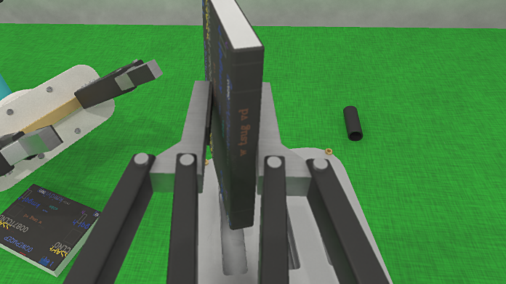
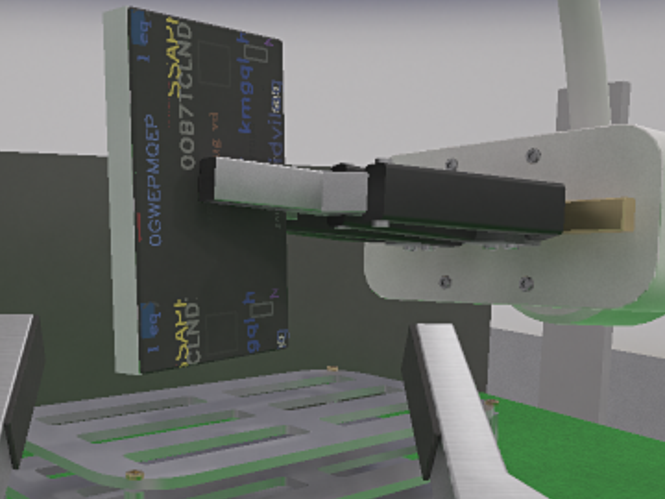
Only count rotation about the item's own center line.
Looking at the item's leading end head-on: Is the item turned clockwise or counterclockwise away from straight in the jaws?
Clockwise
